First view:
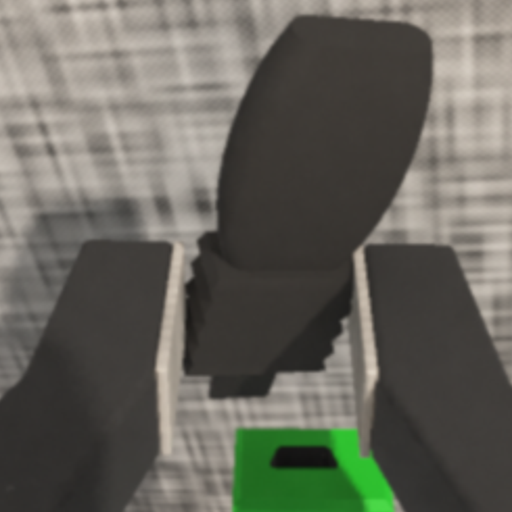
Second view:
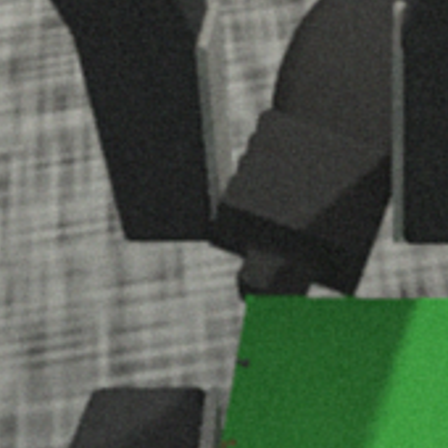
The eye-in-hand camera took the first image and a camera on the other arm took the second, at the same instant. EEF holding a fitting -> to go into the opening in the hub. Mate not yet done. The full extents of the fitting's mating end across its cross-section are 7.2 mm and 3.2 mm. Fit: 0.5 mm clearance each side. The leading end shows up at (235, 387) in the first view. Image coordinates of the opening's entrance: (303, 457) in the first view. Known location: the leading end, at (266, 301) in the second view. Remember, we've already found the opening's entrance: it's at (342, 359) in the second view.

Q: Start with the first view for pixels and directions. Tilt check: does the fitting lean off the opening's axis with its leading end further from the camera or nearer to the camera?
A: Further
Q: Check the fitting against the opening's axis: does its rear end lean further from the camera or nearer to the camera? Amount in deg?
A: 12° nearer
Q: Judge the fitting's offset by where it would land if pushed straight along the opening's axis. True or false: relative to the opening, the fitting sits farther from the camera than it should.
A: True
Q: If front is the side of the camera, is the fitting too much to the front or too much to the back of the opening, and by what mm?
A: Too much to the back, 1 mm.
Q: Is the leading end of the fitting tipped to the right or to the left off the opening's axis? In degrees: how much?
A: 13° left
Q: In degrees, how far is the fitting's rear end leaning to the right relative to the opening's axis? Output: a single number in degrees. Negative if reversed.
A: 13
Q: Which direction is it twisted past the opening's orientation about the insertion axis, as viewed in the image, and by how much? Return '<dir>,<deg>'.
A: counterclockwise,16
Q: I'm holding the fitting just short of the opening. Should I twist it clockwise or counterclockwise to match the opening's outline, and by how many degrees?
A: Clockwise, 16 degrees.
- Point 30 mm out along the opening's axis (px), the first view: (312, 238)
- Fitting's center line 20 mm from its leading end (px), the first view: (279, 265)
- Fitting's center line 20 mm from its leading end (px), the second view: (324, 163)
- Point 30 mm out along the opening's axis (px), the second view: (356, 185)
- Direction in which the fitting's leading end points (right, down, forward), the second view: [-0.26, 0.78, -0.57]
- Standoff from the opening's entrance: 10 mm
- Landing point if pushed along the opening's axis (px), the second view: (256, 363)
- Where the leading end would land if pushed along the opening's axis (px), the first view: (236, 452)
